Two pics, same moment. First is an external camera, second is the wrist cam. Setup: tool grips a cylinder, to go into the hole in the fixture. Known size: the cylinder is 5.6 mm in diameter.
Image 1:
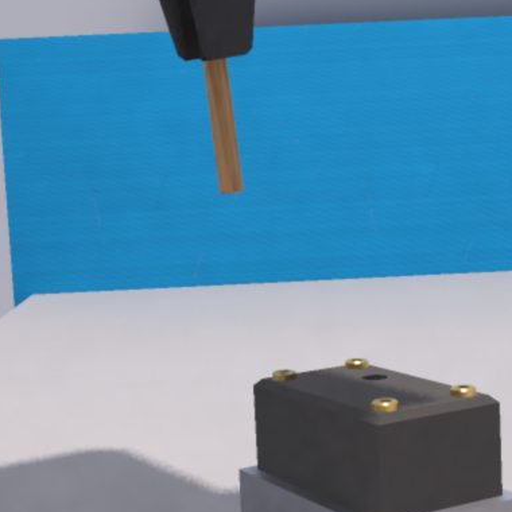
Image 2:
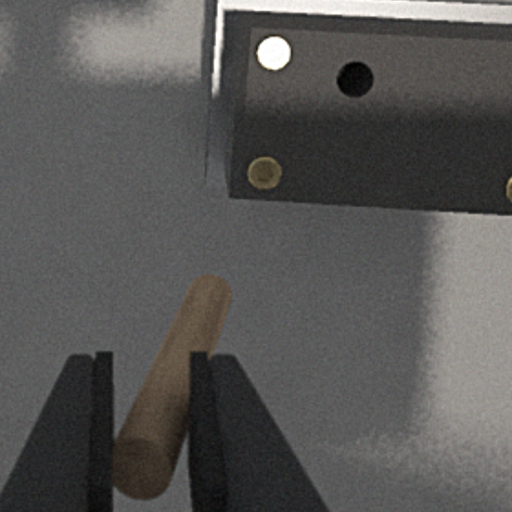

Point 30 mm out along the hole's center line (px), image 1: (369, 249)
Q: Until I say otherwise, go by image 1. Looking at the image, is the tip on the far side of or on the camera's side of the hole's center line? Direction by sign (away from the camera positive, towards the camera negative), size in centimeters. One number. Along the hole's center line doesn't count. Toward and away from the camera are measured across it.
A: +0.91
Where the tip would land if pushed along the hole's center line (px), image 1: (241, 376)
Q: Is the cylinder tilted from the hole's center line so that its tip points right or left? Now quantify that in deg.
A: 5 degrees right
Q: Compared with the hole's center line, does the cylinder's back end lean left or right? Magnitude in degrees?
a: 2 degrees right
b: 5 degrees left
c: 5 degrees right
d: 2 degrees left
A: b
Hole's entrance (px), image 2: (355, 79)
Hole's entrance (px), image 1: (374, 377)
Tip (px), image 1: (231, 192)
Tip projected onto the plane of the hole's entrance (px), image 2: (204, 203)
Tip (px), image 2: (209, 295)
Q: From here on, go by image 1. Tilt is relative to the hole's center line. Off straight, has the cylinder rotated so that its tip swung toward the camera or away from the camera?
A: Toward the camera
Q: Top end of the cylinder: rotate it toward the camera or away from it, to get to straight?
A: Toward
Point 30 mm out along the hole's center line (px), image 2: (394, 108)
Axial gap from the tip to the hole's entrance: 4.40 cm
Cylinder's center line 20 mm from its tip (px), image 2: (183, 360)
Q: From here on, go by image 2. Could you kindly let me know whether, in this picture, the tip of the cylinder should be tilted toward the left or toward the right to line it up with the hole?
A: The tip should be tilted toward the left.
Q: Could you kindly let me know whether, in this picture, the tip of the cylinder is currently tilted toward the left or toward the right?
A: The tip is tilted toward the right.
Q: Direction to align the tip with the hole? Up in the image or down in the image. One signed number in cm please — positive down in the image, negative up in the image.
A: -2.15
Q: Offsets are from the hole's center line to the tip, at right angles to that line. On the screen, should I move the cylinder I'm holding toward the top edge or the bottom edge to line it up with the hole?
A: top
